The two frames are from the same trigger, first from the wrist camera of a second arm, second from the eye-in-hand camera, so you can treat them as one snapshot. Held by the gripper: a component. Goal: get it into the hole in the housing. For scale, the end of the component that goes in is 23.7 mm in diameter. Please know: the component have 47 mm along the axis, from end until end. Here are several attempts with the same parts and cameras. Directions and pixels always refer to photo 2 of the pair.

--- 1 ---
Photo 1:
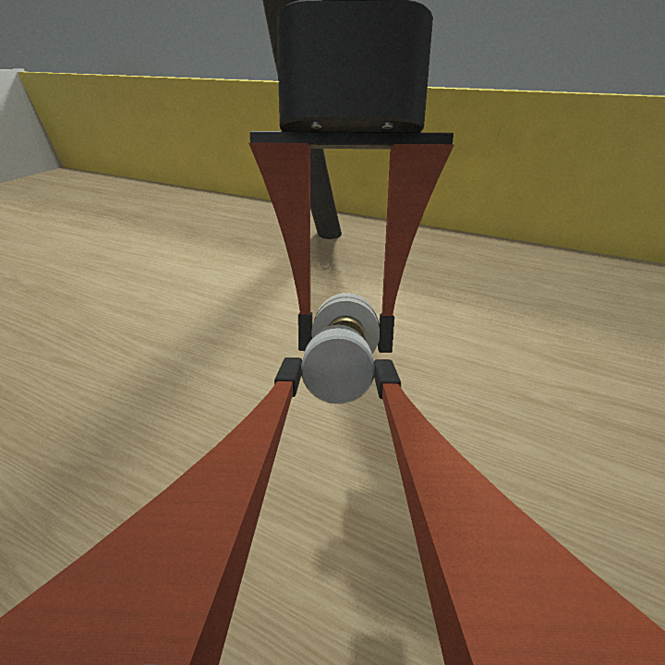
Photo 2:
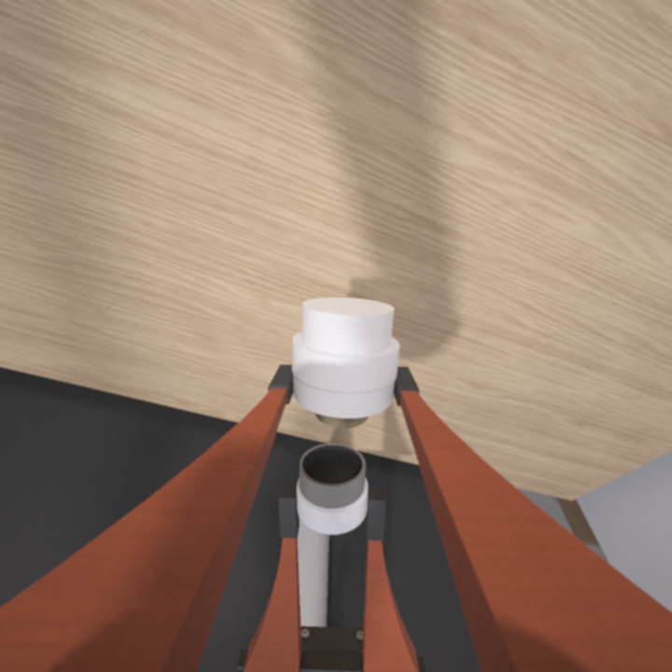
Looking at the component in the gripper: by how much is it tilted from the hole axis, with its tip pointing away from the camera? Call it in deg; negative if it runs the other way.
0
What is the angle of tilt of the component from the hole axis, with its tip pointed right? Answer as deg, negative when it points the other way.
-2
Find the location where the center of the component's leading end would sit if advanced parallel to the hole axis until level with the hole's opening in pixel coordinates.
(341, 462)
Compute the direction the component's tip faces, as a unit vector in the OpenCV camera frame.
[-0.05, 0.96, 0.28]

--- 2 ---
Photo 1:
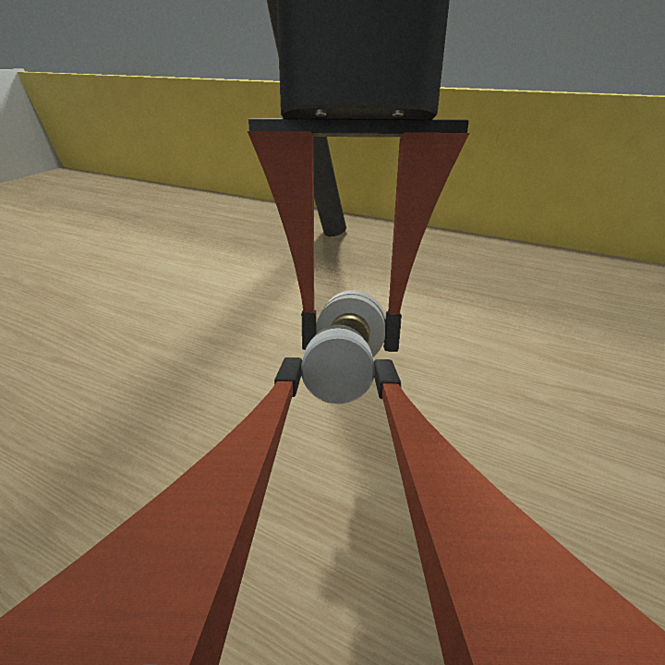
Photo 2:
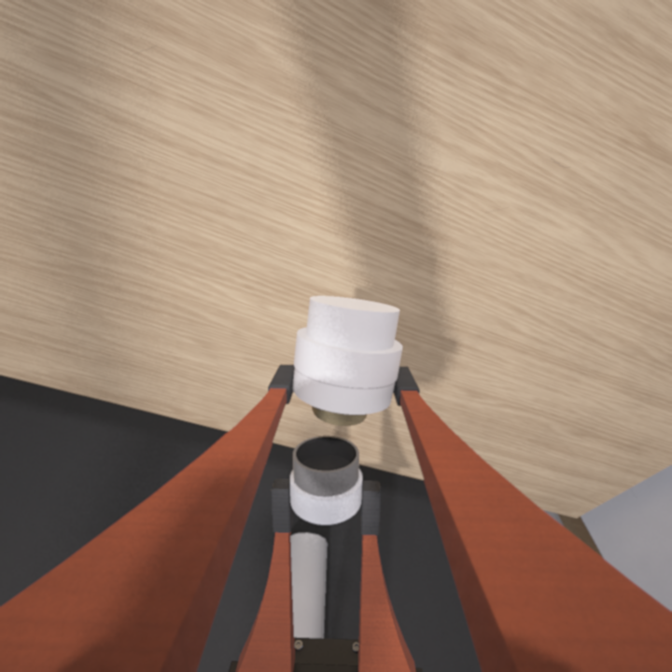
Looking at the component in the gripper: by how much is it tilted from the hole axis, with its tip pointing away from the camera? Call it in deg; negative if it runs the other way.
0
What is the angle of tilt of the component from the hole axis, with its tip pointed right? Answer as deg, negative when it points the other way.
-7
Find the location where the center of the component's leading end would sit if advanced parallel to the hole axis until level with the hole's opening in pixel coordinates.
(338, 455)
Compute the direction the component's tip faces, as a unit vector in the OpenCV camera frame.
[-0.13, 0.97, 0.22]

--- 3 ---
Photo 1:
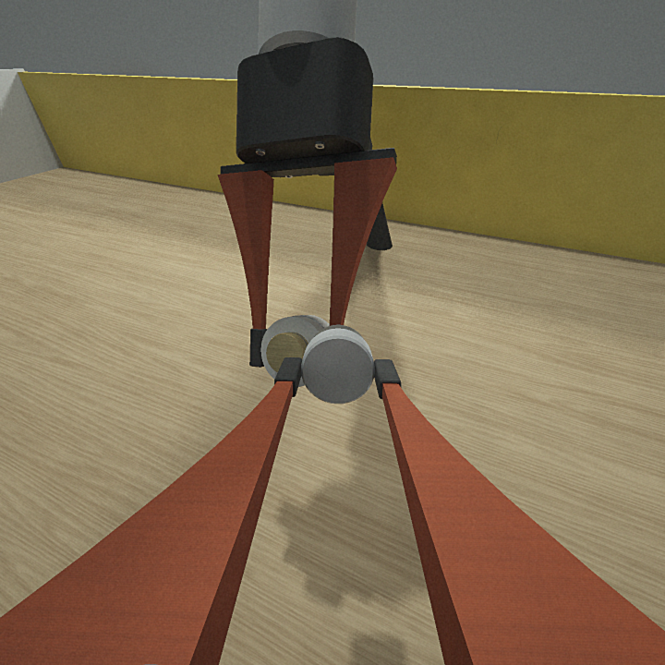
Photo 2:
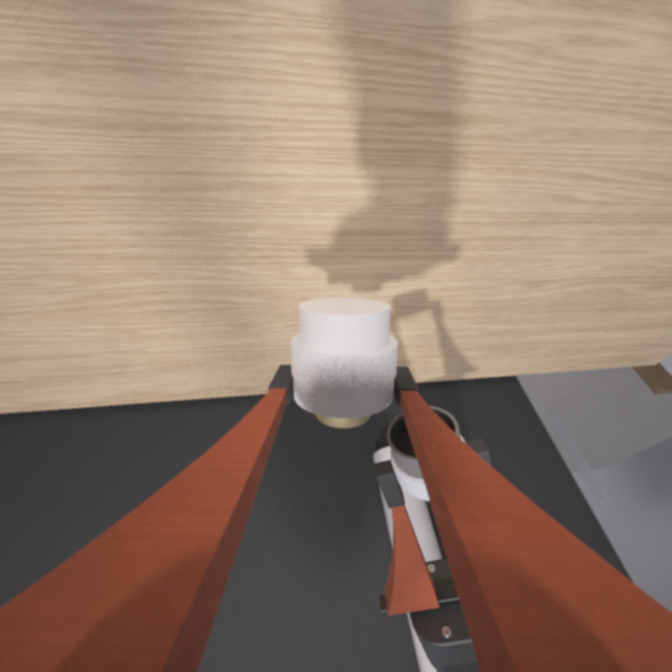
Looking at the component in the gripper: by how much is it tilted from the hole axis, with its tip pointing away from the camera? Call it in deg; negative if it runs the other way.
-10
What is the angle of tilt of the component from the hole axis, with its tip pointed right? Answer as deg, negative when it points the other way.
-19
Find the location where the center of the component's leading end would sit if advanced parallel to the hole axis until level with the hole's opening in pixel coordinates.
(352, 436)
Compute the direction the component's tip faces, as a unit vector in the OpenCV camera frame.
[-0.01, 0.96, 0.28]

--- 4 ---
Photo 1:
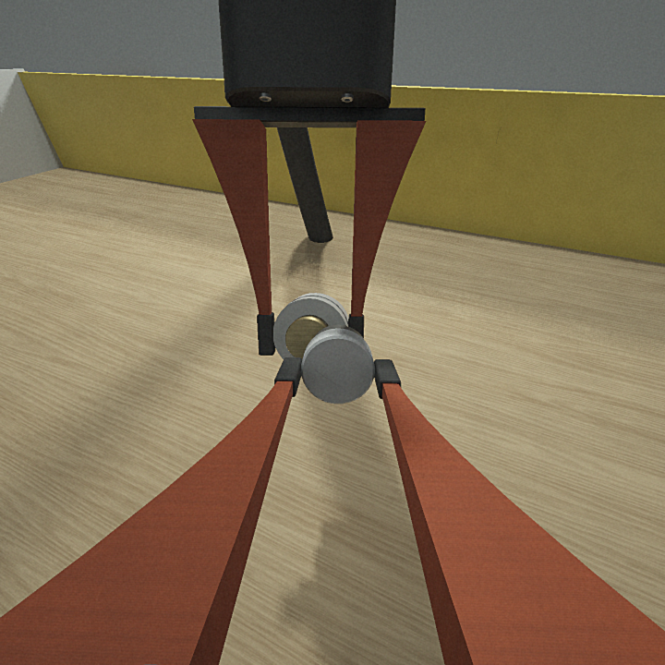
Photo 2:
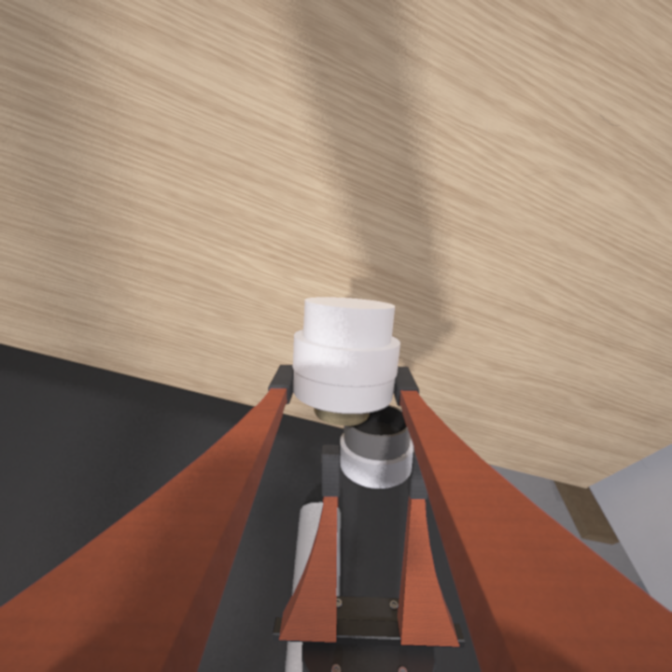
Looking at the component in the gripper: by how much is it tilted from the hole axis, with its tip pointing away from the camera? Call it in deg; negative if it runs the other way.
-4
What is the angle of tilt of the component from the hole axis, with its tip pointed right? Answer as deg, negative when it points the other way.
-3
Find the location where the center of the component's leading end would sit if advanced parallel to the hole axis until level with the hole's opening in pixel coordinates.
(341, 423)
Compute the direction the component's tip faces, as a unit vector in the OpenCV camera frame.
[-0.07, 0.98, 0.21]

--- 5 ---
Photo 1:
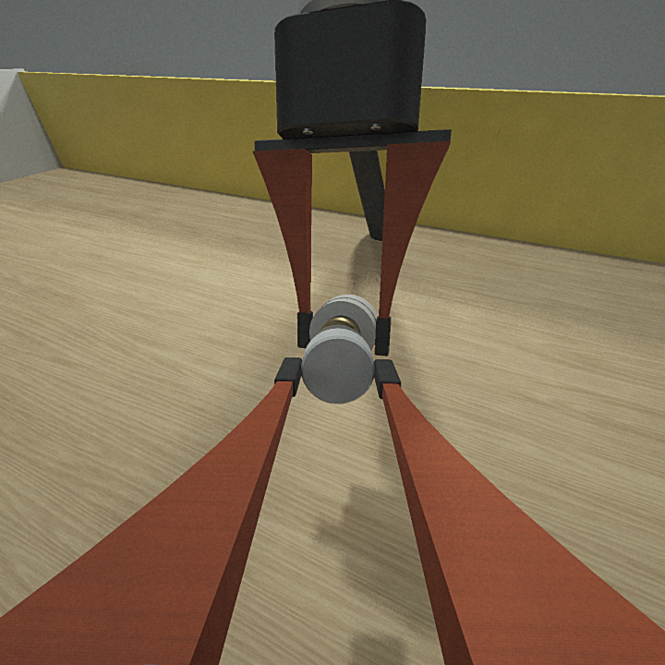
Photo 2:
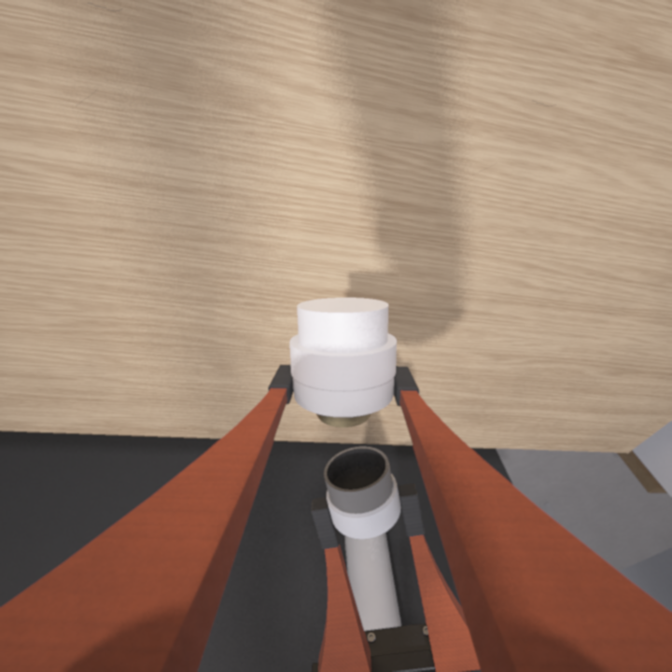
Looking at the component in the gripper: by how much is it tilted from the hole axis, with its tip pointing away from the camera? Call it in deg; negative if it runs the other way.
0
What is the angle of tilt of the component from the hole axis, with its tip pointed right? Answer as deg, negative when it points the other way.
-11
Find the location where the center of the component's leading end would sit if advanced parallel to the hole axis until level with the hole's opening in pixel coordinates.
(356, 465)
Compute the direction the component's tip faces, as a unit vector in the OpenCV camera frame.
[0.01, 0.97, 0.26]

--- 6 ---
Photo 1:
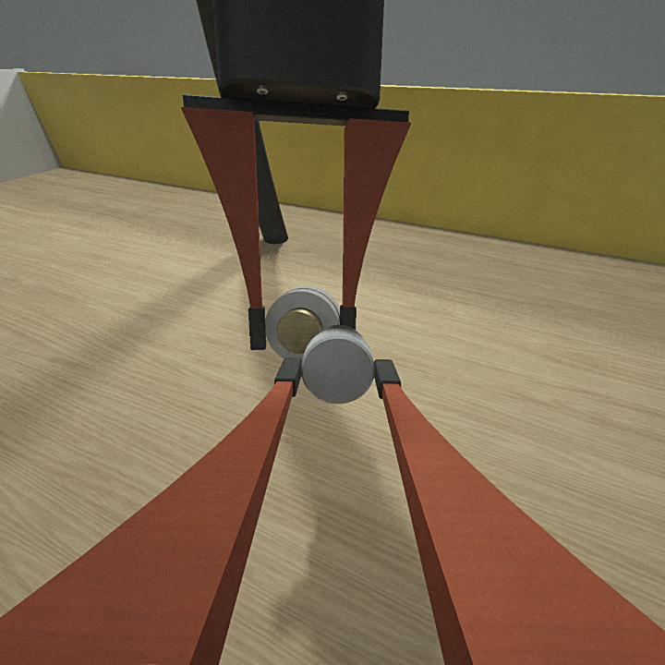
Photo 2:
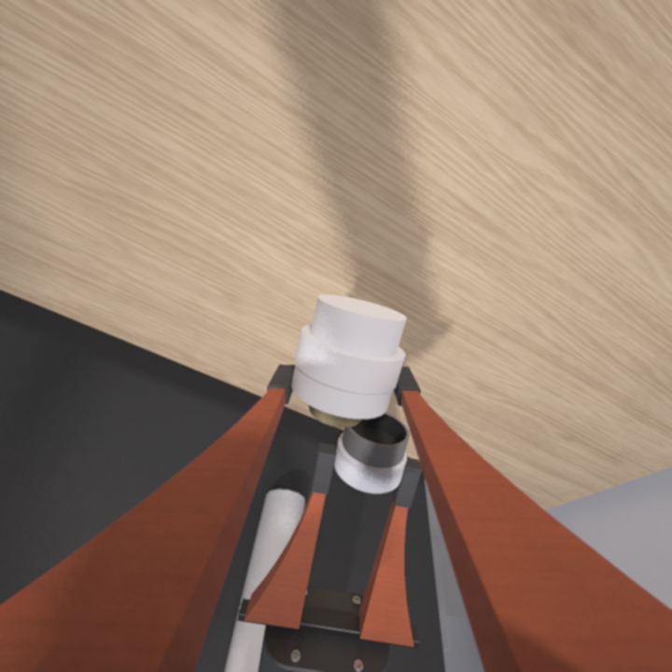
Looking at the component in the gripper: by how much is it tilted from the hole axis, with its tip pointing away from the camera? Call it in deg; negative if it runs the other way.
-3
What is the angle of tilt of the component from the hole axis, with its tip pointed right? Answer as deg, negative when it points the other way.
-3
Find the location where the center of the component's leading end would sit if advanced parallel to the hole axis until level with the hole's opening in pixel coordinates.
(331, 427)
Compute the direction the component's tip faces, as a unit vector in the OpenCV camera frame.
[-0.23, 0.94, 0.25]
